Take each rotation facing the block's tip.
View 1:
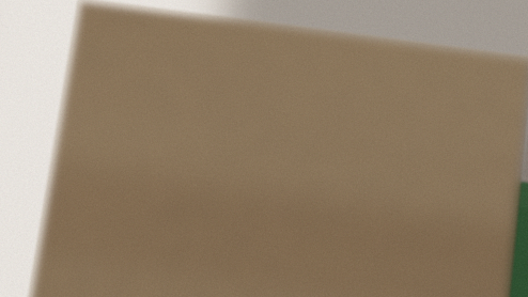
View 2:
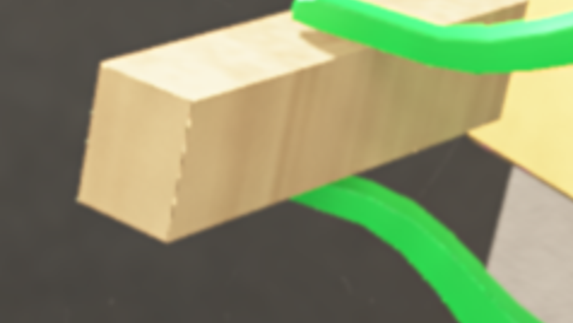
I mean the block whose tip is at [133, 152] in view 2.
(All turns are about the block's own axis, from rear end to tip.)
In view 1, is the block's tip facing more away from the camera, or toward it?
away
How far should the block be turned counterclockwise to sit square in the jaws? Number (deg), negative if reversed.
-10
